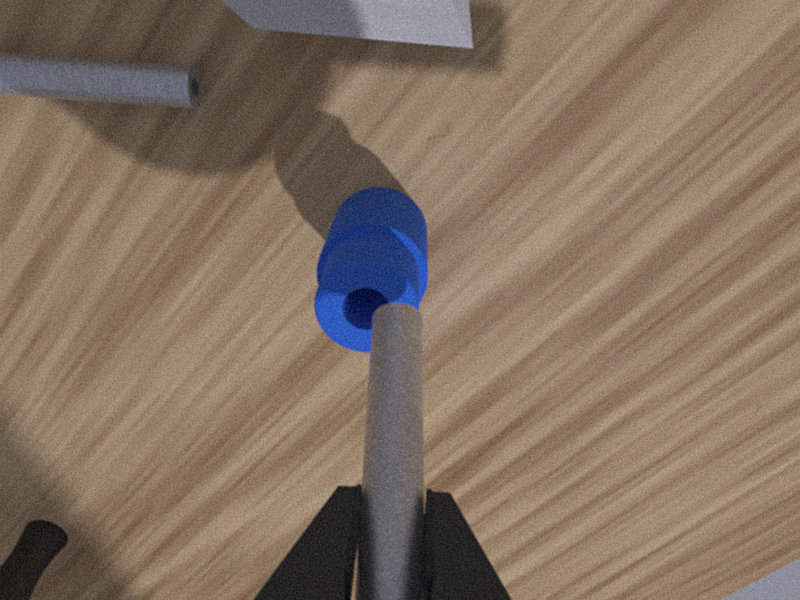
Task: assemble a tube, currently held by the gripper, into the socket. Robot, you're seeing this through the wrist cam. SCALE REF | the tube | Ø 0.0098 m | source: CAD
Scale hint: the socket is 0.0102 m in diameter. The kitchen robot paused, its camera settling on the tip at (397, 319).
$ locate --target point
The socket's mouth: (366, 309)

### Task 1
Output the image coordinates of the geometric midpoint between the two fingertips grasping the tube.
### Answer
(393, 500)
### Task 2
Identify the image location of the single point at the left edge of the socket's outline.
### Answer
(342, 306)
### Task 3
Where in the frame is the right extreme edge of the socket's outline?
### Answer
(390, 312)
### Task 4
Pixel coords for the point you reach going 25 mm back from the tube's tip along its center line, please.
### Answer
(394, 434)
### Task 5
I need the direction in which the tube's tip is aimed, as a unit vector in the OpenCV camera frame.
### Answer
[0.02, -0.75, 0.66]
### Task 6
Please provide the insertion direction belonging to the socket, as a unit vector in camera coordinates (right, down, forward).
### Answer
[0.04, -0.46, 0.88]
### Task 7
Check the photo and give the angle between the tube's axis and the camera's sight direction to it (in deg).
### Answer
51 degrees
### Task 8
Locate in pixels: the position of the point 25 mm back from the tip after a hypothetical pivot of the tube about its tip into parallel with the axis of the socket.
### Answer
(391, 397)
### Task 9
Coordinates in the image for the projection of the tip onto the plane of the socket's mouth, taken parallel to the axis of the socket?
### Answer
(399, 297)
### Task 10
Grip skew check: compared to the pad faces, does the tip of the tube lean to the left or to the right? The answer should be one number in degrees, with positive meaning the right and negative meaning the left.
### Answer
-2
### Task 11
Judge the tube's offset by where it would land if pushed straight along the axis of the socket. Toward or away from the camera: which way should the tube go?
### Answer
Away from the camera
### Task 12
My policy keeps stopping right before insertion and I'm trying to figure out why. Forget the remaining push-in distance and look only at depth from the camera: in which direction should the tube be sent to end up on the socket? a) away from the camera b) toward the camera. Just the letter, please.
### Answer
a
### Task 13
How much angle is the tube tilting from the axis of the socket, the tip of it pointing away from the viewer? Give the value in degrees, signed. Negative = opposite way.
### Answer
-20
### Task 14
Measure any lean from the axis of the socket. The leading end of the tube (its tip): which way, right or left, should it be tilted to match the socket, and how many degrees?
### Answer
Right, 3°
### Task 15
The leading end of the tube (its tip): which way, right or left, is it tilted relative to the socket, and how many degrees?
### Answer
Left, 3°
